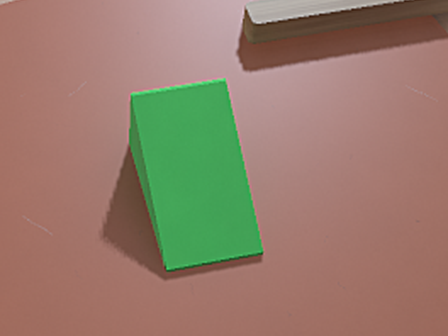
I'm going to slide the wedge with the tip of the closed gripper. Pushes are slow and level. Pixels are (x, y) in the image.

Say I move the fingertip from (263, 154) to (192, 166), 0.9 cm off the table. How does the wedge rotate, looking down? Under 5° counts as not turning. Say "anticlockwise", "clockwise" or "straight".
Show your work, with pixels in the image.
In the image, it goes mostly left.
The center of mass is at (188, 162). Projected to the push's height, it's at (188, 167).
The push's line passes through the center of mass.
Pushing left, through the center of mass, slides it with almost no turn.
Answer: straight
